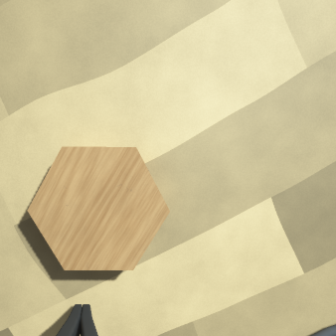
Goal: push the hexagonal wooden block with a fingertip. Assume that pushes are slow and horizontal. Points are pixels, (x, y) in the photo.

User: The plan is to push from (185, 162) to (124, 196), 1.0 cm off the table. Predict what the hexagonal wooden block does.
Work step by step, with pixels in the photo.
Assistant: In the photo, it goes mostly left.
The center of mass is at (99, 209).
The push's line passes through the center of mass.
Pushing left, through the center of mass, slides it with almost no turn.
Answer: It slides along with almost no turn.
